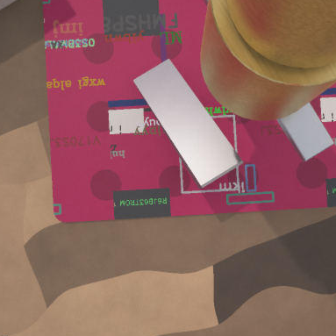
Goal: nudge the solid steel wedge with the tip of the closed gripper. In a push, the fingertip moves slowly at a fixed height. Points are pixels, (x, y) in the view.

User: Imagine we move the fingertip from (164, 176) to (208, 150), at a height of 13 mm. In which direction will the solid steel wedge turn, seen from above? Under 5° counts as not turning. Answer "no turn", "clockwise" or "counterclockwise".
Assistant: counterclockwise
